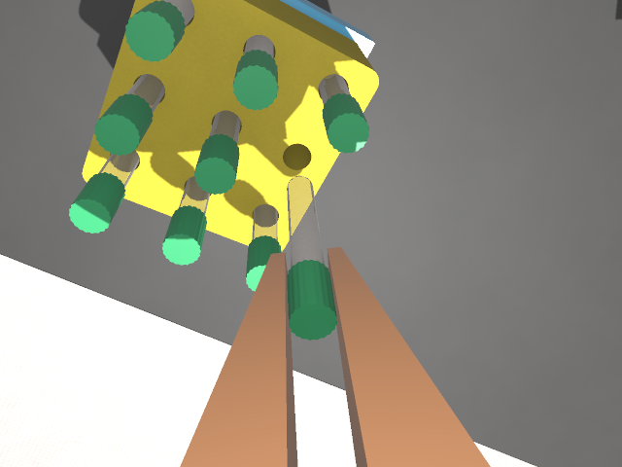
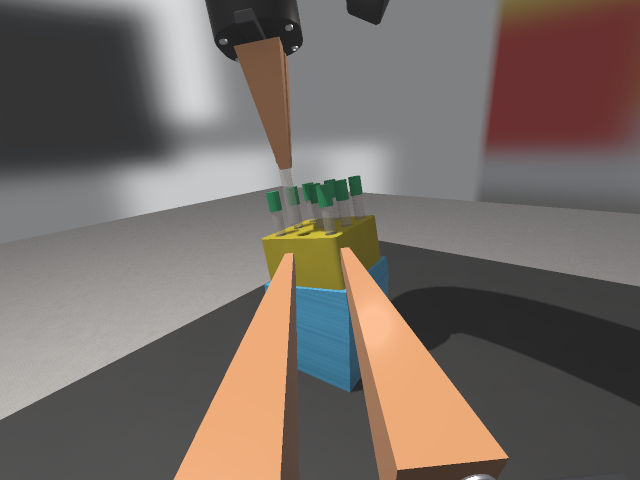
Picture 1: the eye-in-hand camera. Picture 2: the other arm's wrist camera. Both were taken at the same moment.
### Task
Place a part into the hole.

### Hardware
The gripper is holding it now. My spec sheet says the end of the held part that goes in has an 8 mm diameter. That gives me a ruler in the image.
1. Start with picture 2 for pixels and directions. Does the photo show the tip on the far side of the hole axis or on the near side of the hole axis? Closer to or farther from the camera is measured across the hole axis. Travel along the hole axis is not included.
far side
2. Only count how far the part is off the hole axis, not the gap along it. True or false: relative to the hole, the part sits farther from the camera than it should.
True
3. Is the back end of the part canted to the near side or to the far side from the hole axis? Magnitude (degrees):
0 degrees
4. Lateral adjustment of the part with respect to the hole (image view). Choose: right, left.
Right
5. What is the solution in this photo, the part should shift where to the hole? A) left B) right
B
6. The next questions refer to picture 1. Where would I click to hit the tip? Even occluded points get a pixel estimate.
(299, 183)
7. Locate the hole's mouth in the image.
(297, 157)
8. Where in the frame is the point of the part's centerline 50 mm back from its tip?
(309, 283)
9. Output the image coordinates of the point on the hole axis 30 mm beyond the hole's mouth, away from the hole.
(301, 203)
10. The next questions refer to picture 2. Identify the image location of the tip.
(295, 226)
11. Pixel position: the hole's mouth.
(304, 234)
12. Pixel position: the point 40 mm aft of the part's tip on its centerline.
(285, 173)
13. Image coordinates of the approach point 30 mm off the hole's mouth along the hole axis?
(297, 195)
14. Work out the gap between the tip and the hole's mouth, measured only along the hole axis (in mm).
7.1 mm
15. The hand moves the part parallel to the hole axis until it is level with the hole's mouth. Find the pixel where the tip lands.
(297, 235)
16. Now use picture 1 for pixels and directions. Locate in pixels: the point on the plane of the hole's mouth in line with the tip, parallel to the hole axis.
(298, 173)
